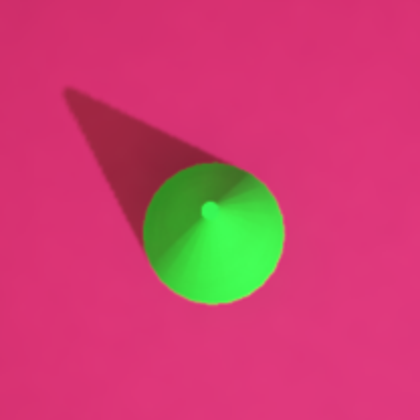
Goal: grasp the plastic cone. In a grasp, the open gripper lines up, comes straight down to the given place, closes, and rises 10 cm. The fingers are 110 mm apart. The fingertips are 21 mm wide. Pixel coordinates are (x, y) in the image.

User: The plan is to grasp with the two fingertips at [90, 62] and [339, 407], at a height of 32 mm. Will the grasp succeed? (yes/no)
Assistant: yes
